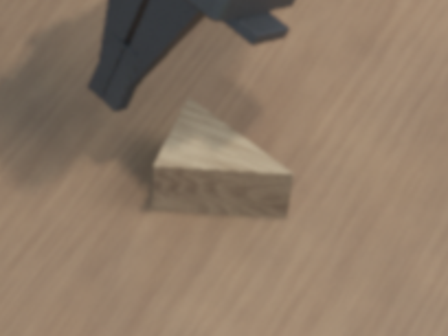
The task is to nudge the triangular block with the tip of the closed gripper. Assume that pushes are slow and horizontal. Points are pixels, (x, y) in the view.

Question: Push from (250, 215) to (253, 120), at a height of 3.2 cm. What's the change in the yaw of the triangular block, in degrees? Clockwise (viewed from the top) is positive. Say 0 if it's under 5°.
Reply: -68

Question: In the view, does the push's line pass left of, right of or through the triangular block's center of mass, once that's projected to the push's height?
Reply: Right of it

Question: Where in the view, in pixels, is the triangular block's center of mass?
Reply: (210, 168)

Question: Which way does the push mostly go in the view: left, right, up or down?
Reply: up
